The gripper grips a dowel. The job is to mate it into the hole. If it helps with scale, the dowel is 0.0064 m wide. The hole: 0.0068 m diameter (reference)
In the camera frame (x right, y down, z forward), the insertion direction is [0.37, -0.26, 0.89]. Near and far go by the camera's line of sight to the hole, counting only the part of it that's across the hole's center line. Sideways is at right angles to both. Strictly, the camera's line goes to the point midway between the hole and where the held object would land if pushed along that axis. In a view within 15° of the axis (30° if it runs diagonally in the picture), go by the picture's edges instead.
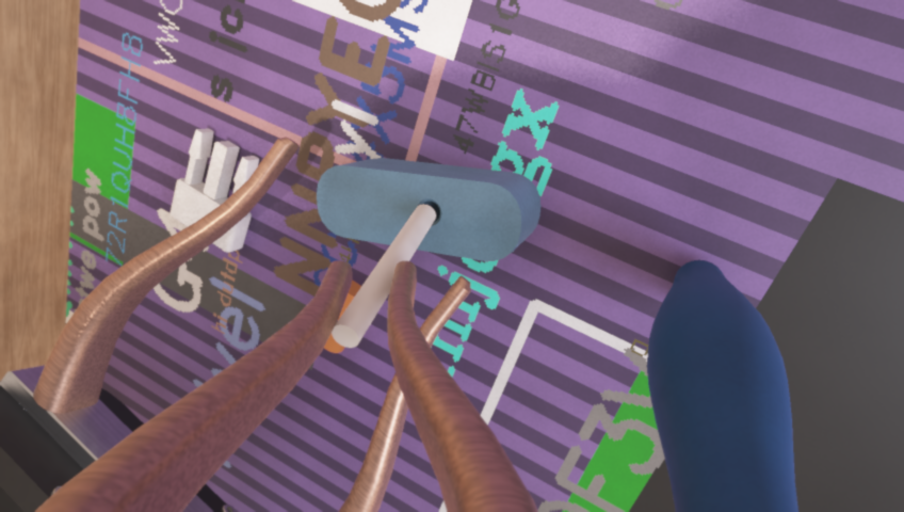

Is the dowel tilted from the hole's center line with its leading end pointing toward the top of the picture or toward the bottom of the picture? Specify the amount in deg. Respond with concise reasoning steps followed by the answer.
Leading end at (425, 214)
50 mm back along its center line: (354, 322)
If it were straight, that would be at (329, 258)
The difference has a component of 70.1 px toward the bottom of the picture
At about 4.59 px/mm, that's 70.1 / 4.59 = 15.3 mm
Its back end leans asin(15.3 / 50) = 18° that way, so its leading end points toward the top of the picture
So: 18° up

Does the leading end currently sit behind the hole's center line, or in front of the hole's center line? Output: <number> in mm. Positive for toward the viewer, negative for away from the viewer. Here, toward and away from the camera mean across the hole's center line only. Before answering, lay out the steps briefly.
Leading end at (425, 214), hole at (428, 212)
Gap along the axis ≈ 2.5 mm
Pushed straight in, it lands at (428, 212)
Its miss has a component of 0.0 px toward the viewer
Scale that way ≈ 2.98 px/mm
Offset = 0.0 / 2.98 = 0.0 mm
So: 0.0

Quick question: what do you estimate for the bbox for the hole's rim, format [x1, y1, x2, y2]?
[418, 201, 439, 223]

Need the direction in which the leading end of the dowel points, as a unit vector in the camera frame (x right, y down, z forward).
[0.28, -0.55, 0.79]
